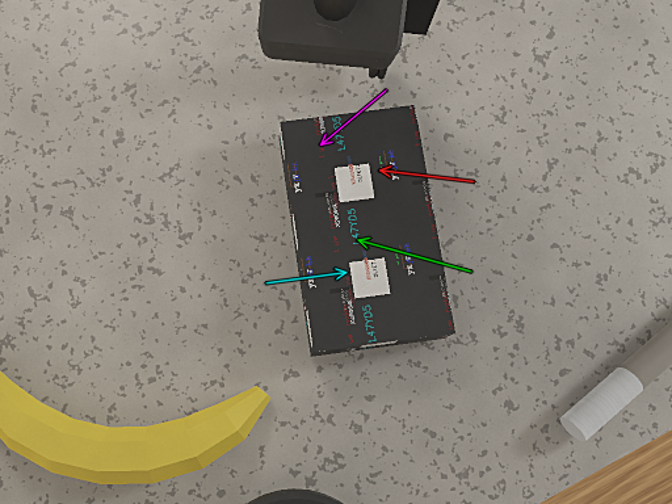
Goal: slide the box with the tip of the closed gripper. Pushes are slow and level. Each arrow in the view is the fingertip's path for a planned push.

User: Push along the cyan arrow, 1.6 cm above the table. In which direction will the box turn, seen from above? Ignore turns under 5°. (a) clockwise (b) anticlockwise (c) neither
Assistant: b
